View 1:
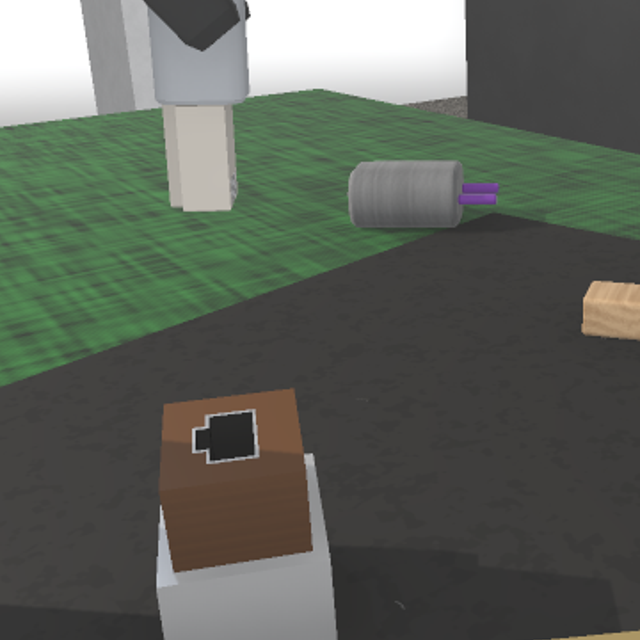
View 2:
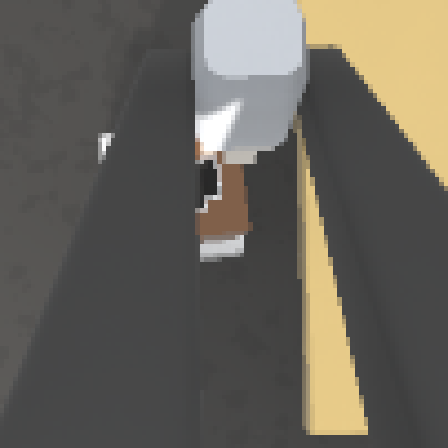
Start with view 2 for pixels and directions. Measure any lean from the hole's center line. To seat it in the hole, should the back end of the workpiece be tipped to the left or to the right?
right

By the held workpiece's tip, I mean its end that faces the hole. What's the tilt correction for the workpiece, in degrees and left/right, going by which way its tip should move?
11° left

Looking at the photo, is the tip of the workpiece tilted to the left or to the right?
To the right.

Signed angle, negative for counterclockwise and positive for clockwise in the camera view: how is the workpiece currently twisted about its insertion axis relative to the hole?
6°

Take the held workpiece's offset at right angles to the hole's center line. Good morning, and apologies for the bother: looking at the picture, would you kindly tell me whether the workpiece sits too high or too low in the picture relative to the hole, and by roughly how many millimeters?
Too high, by 1 mm

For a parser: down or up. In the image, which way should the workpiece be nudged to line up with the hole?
down

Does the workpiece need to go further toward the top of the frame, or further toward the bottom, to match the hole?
Further toward the bottom
